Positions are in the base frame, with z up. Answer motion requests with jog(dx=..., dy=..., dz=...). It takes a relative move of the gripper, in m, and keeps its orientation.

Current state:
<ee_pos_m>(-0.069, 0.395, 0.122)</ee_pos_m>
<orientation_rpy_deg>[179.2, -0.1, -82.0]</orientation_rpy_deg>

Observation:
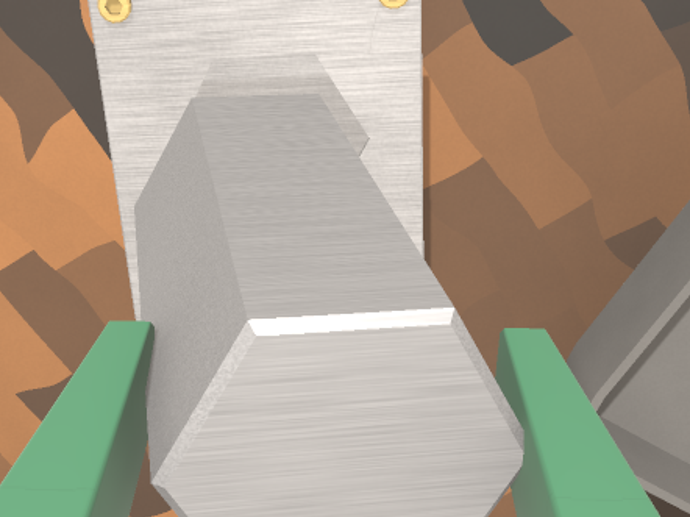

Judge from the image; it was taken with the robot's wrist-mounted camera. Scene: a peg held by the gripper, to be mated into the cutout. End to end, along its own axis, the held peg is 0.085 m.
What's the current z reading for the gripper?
0.122
